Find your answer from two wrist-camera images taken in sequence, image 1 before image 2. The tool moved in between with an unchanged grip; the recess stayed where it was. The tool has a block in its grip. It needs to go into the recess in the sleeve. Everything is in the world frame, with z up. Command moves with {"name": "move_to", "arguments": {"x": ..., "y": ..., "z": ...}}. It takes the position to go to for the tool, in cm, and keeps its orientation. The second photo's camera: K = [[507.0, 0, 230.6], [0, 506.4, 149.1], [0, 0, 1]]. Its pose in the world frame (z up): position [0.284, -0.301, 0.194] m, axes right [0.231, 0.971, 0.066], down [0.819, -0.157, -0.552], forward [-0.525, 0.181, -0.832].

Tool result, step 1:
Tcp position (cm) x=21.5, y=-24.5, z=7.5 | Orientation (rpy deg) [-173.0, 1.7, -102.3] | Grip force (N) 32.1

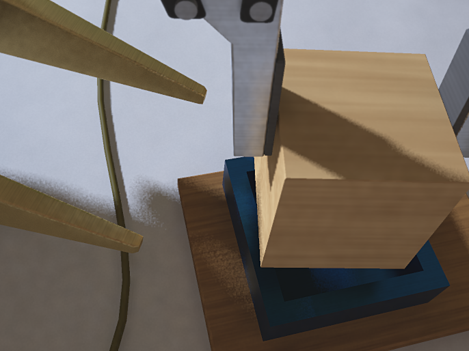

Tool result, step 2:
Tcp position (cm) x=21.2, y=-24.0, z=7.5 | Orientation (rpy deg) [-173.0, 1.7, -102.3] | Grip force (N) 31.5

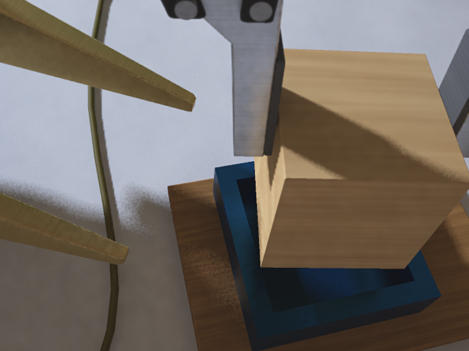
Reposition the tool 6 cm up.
{"name": "move_to", "arguments": {"x": 21.2, "y": -24.0, "z": 13.5}}
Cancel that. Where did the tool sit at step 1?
x=21.5, y=-24.5, z=7.5
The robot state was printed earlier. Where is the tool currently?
x=21.2, y=-24.0, z=7.5
